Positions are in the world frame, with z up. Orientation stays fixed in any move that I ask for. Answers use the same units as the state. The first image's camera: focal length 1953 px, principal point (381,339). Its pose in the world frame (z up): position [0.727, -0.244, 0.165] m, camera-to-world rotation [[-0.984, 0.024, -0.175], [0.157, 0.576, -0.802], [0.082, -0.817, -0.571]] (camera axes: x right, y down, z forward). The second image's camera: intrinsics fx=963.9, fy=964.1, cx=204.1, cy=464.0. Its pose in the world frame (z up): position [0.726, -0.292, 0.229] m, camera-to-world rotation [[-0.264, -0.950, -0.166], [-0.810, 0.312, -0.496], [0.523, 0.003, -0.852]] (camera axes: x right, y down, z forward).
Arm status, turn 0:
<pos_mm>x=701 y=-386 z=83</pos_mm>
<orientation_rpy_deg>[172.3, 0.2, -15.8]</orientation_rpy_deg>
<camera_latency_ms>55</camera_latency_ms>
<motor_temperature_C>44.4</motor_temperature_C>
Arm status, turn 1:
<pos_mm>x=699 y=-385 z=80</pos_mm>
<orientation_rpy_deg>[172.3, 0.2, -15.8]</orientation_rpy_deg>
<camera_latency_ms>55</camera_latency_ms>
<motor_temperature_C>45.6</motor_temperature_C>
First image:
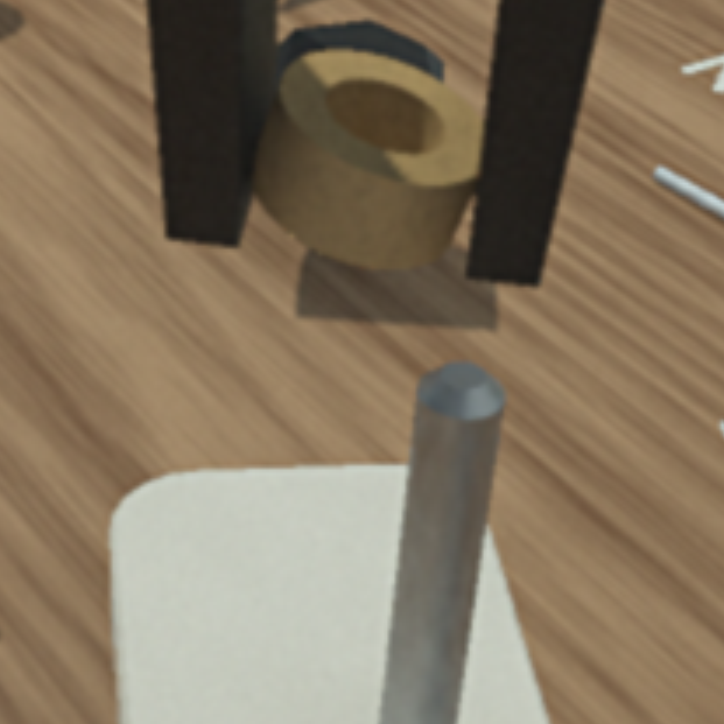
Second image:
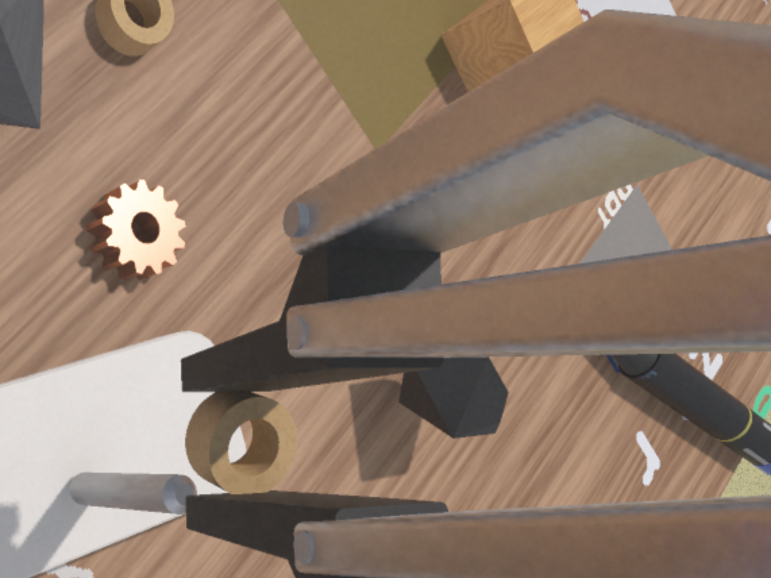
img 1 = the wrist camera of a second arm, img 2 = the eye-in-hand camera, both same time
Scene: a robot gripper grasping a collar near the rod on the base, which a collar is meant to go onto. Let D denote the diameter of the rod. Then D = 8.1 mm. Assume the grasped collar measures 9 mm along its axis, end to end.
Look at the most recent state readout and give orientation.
[172.3, 0.2, -15.8]
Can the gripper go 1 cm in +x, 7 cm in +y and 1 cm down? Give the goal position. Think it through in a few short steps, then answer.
Now at x=699 y=-385 z=80
Move by x=10 y=70 z=-10
x: 699 + 10 = 709
y: -385 + 70 = -315
z: 80 - 10 = 70
Answer: x=709 y=-315 z=70
